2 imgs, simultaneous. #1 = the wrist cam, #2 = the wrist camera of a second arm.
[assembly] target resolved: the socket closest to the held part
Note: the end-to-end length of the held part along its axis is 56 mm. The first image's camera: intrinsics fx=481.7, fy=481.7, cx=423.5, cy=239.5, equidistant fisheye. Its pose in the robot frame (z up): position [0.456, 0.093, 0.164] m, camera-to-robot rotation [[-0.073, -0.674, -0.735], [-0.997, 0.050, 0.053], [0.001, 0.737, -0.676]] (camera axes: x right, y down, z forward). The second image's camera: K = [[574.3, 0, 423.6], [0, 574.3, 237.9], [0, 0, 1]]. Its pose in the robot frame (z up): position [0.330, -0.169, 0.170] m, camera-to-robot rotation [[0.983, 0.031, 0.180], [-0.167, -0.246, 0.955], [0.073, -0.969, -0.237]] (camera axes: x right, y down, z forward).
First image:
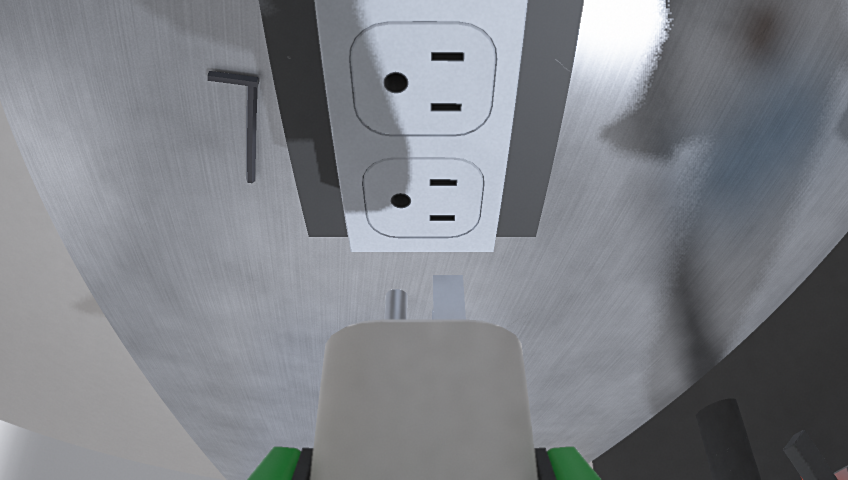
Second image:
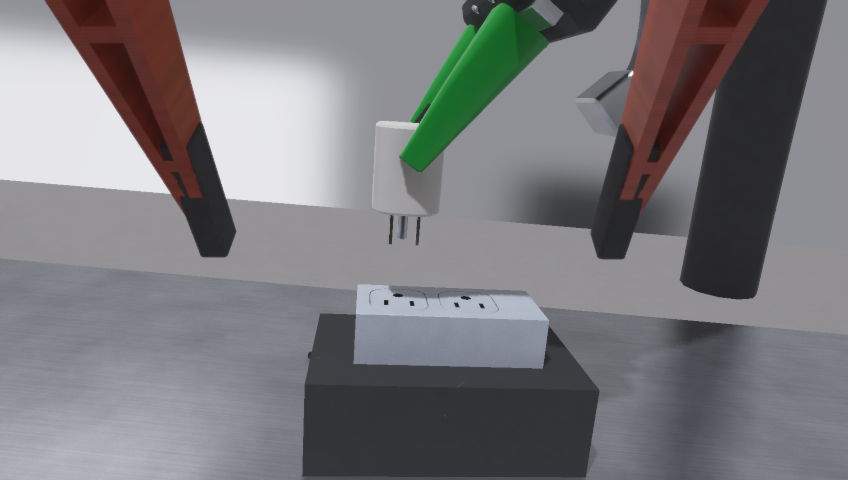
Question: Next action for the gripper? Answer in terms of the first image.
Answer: It's lined up and straight, so guide it straight in.
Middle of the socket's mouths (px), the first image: (423, 200)
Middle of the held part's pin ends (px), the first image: (423, 293)
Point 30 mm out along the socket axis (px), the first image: (423, 293)
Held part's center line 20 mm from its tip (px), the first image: (423, 375)
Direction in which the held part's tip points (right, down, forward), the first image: [0.00, -0.74, 0.68]
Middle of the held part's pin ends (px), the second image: (402, 241)
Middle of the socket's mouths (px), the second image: (398, 299)
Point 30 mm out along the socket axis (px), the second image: (402, 241)
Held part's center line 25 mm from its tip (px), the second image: (405, 190)
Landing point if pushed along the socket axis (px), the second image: (398, 299)
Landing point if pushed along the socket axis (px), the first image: (423, 200)

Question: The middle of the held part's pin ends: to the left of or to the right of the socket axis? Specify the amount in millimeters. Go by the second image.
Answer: 0.0 mm

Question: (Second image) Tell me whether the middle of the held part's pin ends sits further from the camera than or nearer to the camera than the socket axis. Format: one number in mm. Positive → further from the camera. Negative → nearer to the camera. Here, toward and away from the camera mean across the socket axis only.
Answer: 0.0

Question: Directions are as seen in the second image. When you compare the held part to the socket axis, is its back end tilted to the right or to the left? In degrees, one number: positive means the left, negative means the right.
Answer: 0
